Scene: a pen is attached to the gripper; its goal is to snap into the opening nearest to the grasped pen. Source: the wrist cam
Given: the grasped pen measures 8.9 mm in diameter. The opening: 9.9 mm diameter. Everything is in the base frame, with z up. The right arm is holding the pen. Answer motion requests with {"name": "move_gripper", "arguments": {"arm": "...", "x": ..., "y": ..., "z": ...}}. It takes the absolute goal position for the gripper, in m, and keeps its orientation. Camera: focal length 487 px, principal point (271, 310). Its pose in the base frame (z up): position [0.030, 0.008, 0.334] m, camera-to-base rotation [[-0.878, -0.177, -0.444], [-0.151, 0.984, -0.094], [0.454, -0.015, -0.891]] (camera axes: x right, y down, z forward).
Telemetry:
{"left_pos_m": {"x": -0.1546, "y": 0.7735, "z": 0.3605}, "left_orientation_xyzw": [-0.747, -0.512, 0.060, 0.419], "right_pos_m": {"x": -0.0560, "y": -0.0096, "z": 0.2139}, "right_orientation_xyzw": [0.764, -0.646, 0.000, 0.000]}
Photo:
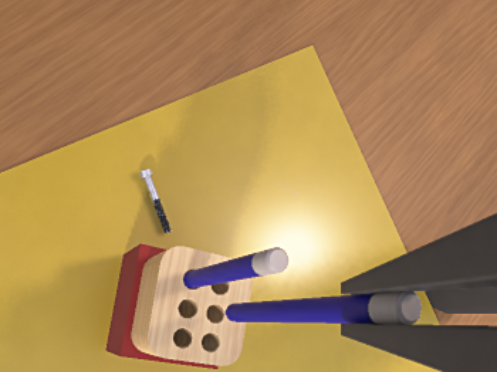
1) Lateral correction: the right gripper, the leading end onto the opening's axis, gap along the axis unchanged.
{"name": "move_gripper", "arguments": {"arm": "right", "x": -0.0554, "y": -0.0092, "z": 0.2139}}
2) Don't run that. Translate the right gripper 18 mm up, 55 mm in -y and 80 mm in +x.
{"name": "move_gripper", "arguments": {"arm": "right", "x": 0.0240, "y": -0.0646, "z": 0.2319}}
